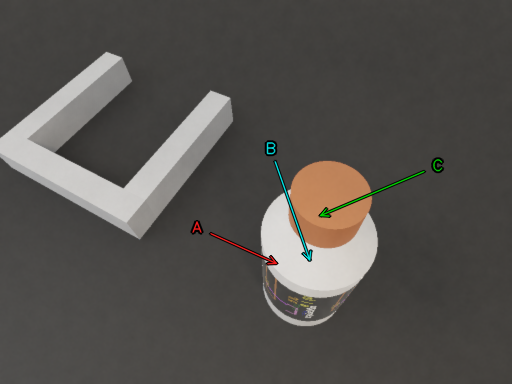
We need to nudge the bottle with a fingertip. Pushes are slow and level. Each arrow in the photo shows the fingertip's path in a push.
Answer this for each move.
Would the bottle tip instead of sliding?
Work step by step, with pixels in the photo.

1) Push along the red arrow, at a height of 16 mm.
Center of mass: (310, 257)
Path: (210, 233) to (276, 263)
The push is 16 mm up, and the edge of the base is 25 mm past the center of mass.
Tipping takes table friction over about 1.6, and most tables have less.
Answer: No.
